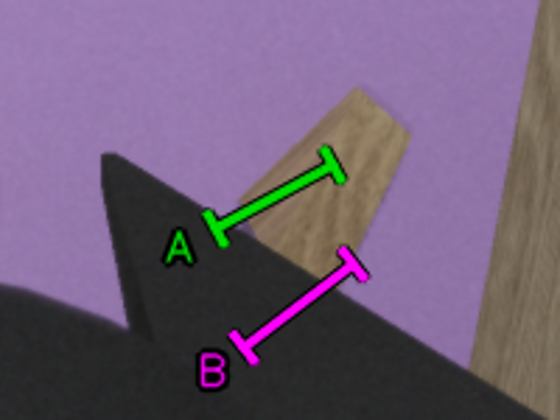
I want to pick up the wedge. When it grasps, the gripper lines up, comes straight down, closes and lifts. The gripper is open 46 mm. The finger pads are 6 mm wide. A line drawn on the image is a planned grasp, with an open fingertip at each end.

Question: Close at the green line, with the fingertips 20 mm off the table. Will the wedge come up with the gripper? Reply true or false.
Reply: false
